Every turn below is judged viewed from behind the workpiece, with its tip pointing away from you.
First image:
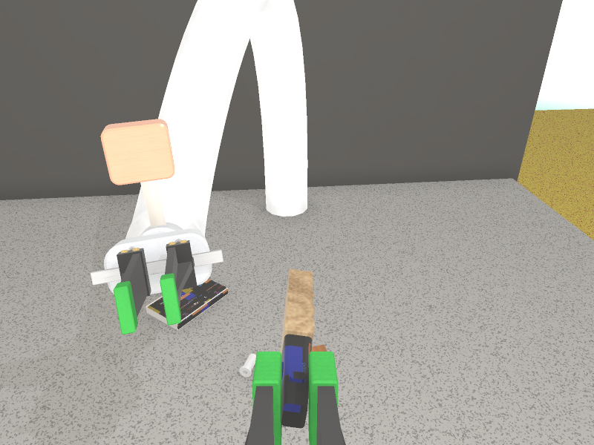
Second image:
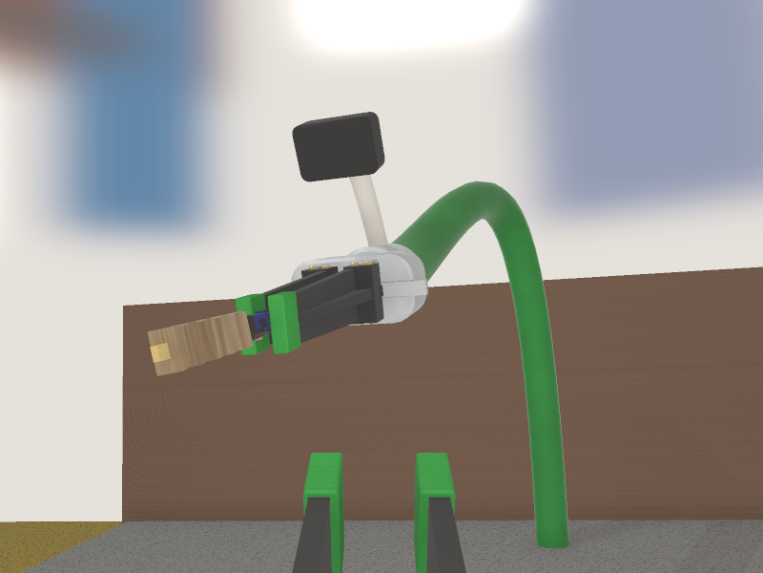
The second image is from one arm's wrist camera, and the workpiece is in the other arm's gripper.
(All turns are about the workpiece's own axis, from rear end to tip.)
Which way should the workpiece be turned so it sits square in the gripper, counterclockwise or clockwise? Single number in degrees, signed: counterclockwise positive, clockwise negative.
8
